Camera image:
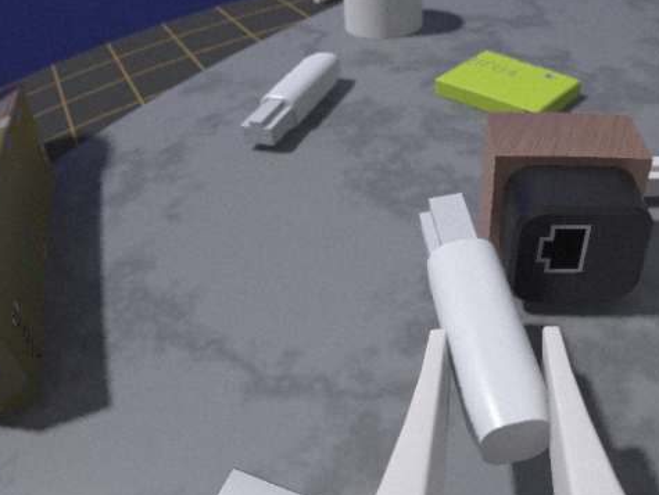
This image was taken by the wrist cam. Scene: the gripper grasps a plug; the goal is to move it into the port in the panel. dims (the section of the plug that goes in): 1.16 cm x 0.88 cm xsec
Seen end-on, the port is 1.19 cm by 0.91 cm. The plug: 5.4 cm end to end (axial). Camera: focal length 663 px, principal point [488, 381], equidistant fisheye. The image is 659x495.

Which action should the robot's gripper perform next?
Swing the plug's tail end 7° left and 3° closer to the camera, pivoting on its tip. Roll it 5° clockwise, as seen from its tail end. Move the plug 23.7 mm right and 17.2 mm farther from the camera. Then slide it straight in.
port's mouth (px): [567, 249]
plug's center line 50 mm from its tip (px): [509, 419]
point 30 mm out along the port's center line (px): [595, 351]
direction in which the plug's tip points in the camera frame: [-0.23, -0.79, 0.57]
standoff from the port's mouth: 2.0 mm
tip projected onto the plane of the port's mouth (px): [446, 211]
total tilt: 8°
